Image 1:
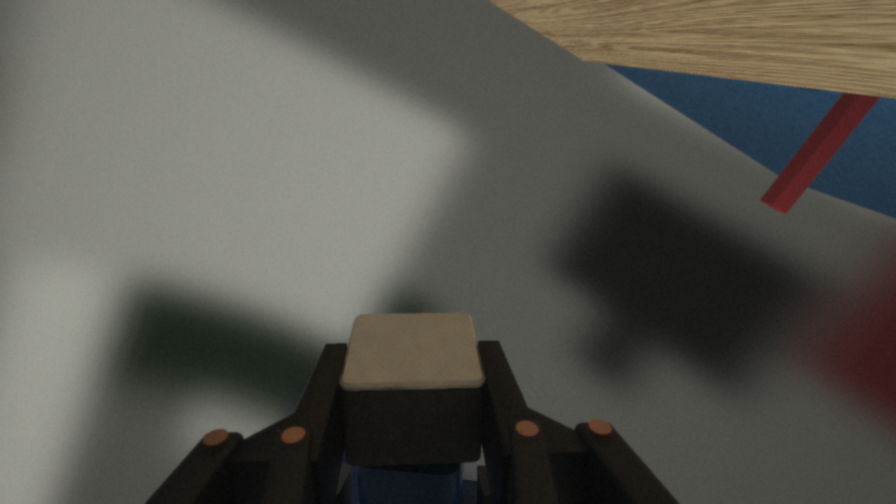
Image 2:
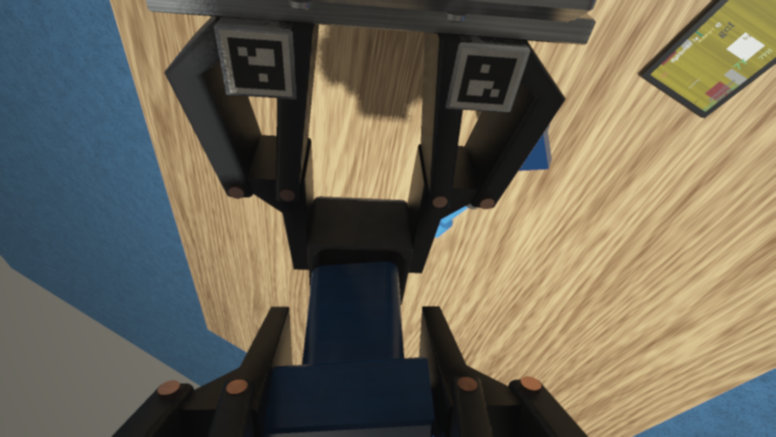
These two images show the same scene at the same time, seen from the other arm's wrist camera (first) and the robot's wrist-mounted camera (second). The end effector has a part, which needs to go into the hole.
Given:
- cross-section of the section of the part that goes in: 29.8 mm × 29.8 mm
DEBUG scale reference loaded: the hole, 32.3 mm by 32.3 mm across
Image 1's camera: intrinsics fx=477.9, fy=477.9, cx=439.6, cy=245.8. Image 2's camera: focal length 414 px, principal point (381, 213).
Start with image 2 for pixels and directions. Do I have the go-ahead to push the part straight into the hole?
Not yet. Twist the part 9 degrees clockwise, as seen from its back end. Then slide it straight in.
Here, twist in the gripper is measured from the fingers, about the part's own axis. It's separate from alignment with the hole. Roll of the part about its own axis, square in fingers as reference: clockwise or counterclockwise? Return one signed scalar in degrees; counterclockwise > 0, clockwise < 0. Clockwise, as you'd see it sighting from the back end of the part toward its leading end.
7
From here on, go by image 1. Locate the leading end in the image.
(413, 433)
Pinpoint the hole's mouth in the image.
(413, 418)
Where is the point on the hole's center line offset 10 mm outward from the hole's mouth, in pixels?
(414, 444)
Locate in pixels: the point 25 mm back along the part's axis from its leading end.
(414, 495)
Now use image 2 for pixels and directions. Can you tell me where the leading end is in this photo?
(358, 289)
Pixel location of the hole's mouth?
(358, 279)
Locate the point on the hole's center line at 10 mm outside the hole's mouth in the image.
(358, 302)
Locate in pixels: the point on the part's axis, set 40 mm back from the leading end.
(356, 402)
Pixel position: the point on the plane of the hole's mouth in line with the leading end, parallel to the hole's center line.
(358, 278)
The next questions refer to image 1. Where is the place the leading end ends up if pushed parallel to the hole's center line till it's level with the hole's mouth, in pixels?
(413, 419)
